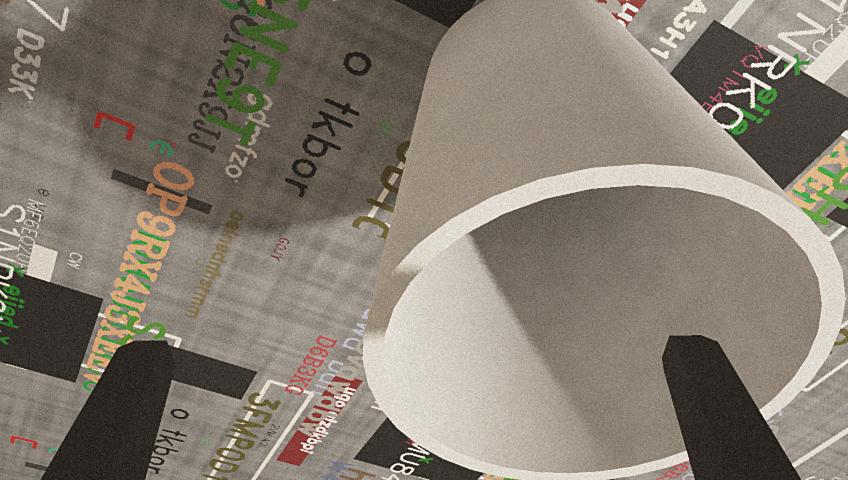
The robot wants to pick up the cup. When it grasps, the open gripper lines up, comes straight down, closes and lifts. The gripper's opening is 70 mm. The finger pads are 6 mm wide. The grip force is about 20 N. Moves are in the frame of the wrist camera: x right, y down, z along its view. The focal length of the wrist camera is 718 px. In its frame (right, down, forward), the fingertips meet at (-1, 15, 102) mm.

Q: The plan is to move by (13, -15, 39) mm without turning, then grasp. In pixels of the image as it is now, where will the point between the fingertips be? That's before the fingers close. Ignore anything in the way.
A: (485, 243)

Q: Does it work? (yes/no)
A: yes
